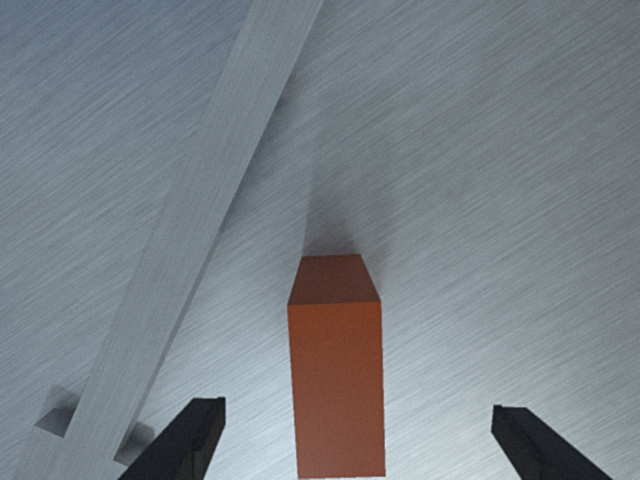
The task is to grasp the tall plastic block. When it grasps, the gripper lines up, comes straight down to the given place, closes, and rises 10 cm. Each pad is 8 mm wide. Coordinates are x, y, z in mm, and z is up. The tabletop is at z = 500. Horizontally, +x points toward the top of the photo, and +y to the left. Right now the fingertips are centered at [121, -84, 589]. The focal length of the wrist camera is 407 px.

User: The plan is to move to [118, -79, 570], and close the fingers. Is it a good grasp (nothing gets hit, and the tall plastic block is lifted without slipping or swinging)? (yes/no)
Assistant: yes

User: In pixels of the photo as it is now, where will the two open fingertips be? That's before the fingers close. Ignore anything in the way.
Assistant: [224, 385] and [448, 391]

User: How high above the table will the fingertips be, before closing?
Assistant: 70 mm
